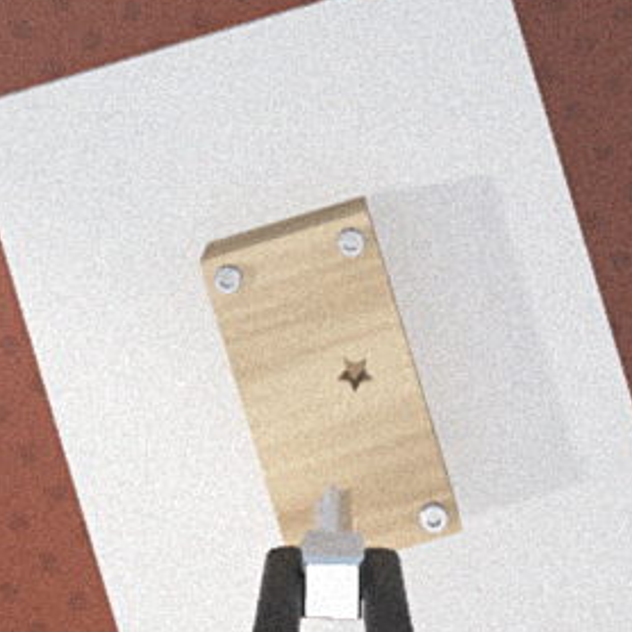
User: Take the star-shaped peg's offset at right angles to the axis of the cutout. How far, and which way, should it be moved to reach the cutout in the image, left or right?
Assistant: 5.2 mm right
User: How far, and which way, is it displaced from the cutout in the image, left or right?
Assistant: 5.2 mm left
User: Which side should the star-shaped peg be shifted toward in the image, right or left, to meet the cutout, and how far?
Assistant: Right, 5.2 mm
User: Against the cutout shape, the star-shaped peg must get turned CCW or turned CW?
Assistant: CCW
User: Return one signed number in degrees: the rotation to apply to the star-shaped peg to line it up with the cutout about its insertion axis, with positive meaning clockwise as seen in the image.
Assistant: -17.7
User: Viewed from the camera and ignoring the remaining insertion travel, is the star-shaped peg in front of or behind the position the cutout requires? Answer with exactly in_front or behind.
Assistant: behind
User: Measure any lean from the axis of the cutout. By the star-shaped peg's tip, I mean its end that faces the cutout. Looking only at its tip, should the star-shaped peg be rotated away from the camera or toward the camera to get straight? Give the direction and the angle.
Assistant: Toward the camera, 2.0°
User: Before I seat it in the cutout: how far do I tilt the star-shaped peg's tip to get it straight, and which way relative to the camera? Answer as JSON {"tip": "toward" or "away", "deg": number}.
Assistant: {"tip": "toward", "deg": 2.0}
